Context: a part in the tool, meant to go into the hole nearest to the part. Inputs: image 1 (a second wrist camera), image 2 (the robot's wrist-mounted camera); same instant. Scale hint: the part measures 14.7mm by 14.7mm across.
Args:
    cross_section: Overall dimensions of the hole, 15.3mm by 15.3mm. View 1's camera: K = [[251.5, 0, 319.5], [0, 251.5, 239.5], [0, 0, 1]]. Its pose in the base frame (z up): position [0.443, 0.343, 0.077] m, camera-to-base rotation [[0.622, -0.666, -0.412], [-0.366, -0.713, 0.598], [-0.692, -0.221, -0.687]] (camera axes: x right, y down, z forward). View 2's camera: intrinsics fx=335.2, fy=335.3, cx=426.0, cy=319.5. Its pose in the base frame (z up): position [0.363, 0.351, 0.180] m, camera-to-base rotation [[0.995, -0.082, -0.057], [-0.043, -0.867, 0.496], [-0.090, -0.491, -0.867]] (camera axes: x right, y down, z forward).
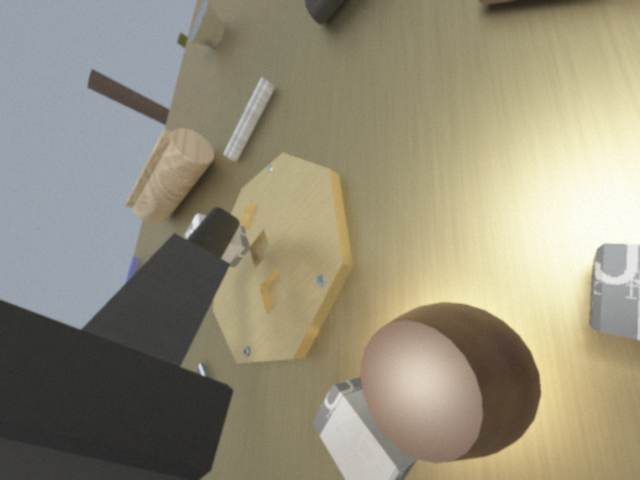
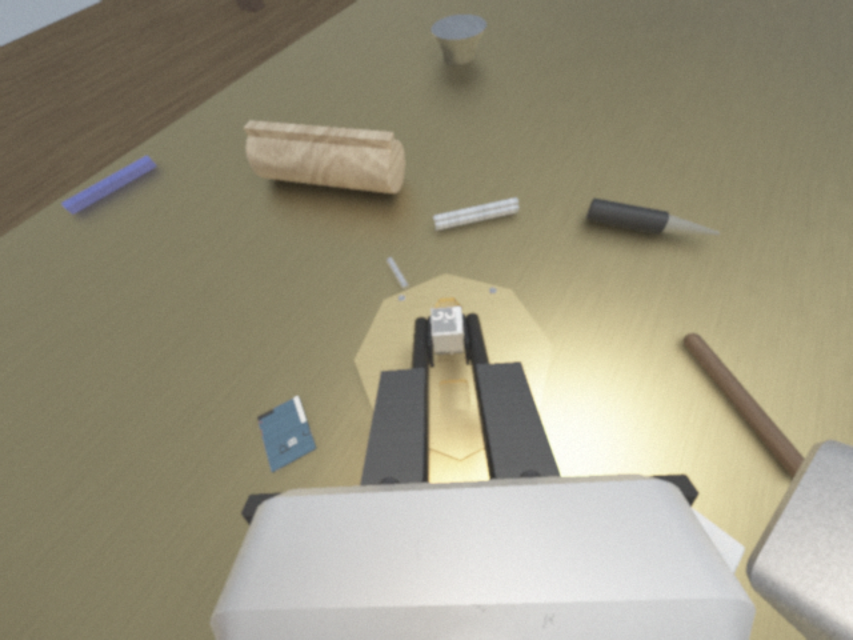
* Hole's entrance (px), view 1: (259, 248)
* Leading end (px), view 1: (241, 247)
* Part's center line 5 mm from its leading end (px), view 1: (231, 245)
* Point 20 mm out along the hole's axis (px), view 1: (223, 240)
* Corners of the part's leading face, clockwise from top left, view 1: (245, 229), (250, 248), (236, 265), (232, 246)
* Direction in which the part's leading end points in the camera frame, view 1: [0.69, 0.22, 0.69]
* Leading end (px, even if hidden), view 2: (448, 342)
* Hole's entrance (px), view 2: (450, 348)
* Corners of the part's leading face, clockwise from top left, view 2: (435, 332), (459, 330), (461, 352), (436, 354)
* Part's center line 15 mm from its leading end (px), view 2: (447, 329)
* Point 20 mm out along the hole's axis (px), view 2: (449, 332)
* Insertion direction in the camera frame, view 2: [0.09, 0.49, 0.87]
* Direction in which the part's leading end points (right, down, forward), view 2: [0.09, 0.49, 0.87]
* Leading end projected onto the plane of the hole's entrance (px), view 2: (448, 349)
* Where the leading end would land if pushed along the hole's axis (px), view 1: (258, 251)
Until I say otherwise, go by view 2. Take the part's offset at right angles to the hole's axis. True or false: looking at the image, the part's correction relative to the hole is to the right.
True
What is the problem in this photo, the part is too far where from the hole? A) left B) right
A
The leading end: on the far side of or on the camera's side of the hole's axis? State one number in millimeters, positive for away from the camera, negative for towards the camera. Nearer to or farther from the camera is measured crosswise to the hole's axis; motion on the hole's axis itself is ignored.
-0.6
